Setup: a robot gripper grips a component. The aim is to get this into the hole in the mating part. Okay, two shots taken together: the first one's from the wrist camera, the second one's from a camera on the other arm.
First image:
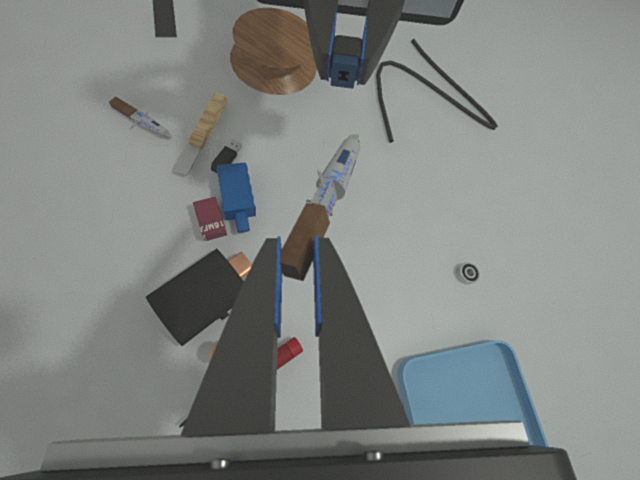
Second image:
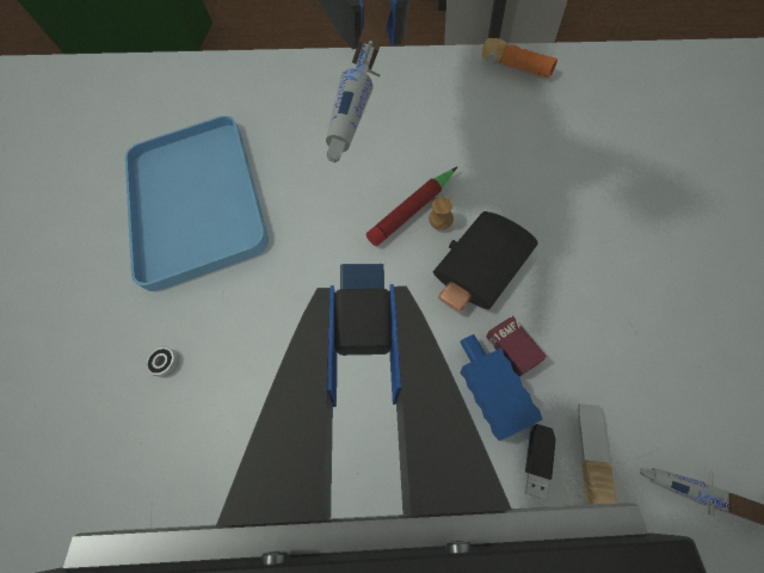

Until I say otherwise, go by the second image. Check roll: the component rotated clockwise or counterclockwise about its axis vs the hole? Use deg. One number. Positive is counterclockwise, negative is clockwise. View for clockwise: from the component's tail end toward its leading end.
17
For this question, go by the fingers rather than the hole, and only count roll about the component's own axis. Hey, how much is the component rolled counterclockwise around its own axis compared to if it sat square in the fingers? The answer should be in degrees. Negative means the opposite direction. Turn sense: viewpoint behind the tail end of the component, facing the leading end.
17
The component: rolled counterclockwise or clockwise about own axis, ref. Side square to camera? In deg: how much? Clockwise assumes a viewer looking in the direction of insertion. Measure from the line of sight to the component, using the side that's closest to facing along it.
Hard to tell from this view: somewhere between 22 deg clockwise and 18 deg counterclockwise. A closer look or another angle would help.
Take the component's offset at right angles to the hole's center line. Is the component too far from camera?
Yes
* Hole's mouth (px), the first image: (343, 76)
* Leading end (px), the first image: (356, 136)
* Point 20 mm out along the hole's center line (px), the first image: (339, 100)
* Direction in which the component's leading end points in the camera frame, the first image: [0.37, -0.79, 0.49]
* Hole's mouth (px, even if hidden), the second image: (362, 270)
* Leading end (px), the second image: (332, 159)
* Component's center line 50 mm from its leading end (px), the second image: (367, 48)
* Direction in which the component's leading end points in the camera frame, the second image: [-0.22, 0.93, -0.29]
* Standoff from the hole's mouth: 40.2 mm
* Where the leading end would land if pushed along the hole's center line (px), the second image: (331, 273)
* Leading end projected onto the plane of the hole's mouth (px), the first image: (360, 82)
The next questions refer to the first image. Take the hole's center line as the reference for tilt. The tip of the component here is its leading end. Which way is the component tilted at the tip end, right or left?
Right
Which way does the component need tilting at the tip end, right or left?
Left
